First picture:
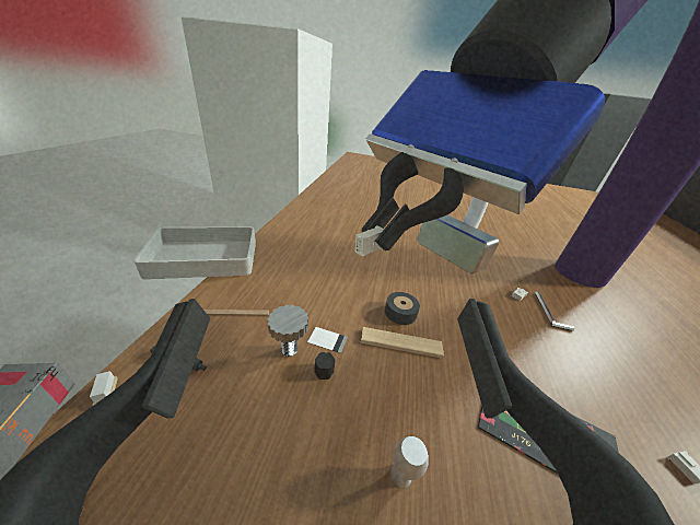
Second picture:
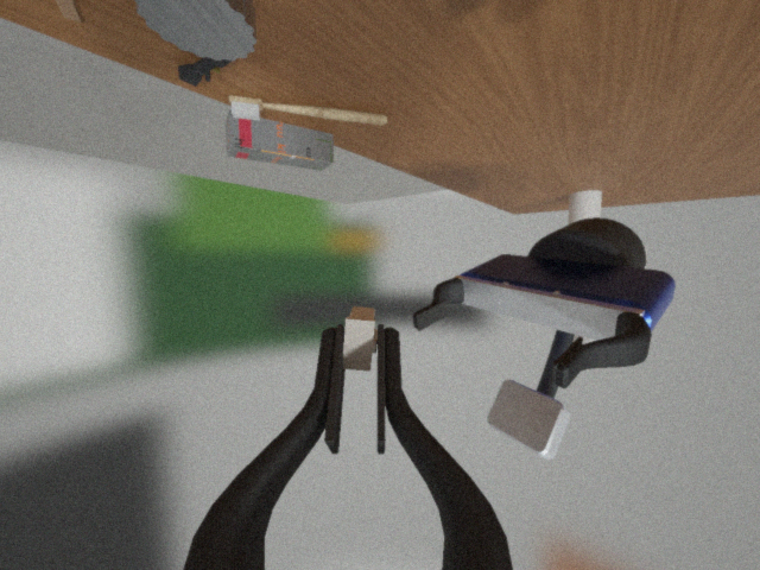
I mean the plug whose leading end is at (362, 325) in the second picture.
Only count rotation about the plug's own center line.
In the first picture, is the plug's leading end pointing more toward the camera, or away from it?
toward
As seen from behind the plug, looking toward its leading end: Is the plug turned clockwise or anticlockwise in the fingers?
clockwise
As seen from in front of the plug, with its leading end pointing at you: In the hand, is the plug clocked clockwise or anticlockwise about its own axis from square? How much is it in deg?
anticlockwise, 5°
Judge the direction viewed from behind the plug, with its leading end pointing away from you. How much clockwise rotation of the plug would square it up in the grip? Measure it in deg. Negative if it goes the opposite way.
-5
